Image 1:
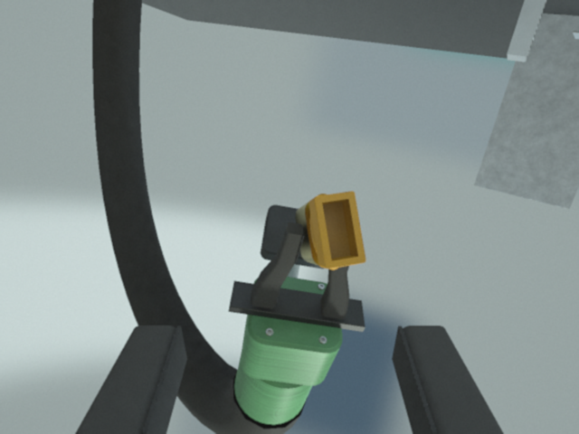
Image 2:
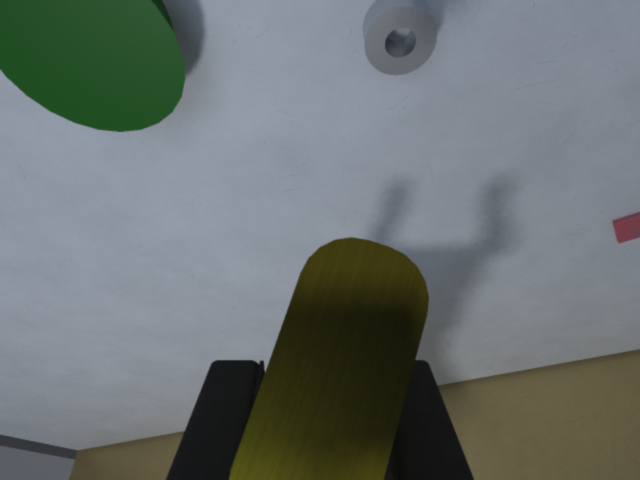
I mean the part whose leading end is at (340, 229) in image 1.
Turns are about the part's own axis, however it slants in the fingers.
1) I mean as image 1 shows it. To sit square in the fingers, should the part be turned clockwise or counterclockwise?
clockwise
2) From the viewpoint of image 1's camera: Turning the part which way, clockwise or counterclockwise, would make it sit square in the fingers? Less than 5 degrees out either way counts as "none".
clockwise
